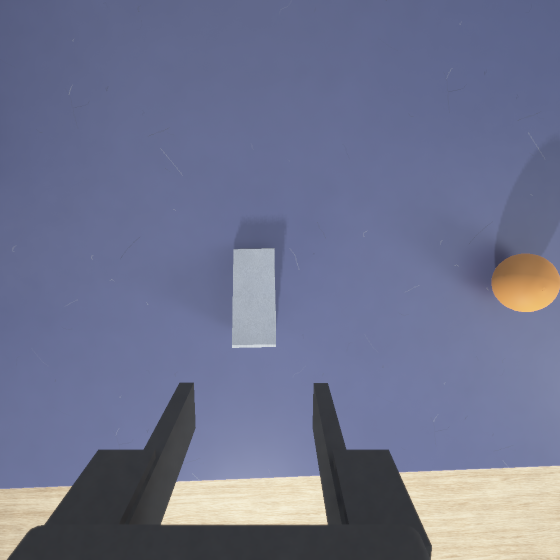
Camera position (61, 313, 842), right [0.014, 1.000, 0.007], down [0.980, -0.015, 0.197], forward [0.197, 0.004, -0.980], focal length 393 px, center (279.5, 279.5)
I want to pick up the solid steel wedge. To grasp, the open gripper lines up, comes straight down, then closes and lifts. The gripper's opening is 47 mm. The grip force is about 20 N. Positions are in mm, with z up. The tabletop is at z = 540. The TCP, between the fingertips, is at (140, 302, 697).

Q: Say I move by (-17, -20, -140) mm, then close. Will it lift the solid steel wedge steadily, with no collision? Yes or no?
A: No

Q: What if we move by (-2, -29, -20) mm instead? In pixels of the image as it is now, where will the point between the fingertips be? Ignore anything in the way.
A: (192, 378)

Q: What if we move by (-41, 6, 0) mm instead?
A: (265, 303)

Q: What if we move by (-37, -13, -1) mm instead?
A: (217, 313)

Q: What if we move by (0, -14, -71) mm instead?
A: (236, 341)
